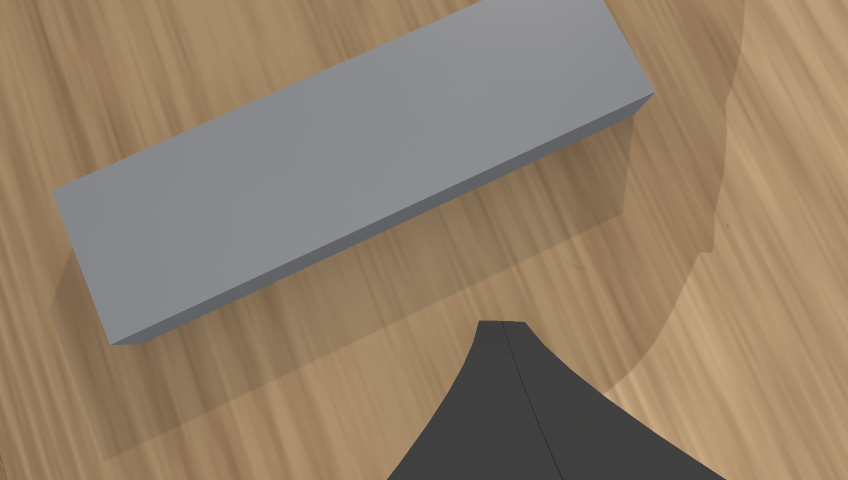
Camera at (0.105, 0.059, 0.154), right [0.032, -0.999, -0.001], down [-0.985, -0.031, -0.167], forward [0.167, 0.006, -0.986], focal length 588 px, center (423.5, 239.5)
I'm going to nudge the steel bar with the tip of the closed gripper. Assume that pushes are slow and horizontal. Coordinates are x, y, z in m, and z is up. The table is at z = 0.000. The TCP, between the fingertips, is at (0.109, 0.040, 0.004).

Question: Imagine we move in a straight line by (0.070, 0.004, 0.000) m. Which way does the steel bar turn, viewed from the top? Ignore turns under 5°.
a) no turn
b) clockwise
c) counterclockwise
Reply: c
